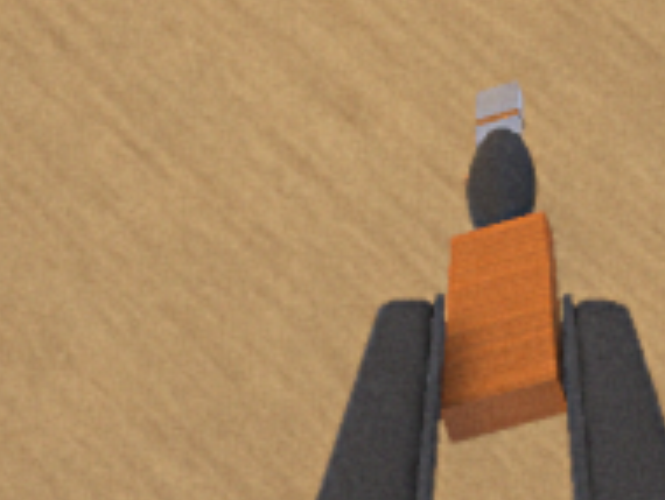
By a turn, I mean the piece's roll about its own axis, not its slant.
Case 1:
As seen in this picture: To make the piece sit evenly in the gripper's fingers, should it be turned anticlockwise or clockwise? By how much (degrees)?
Clockwise, 17.5°
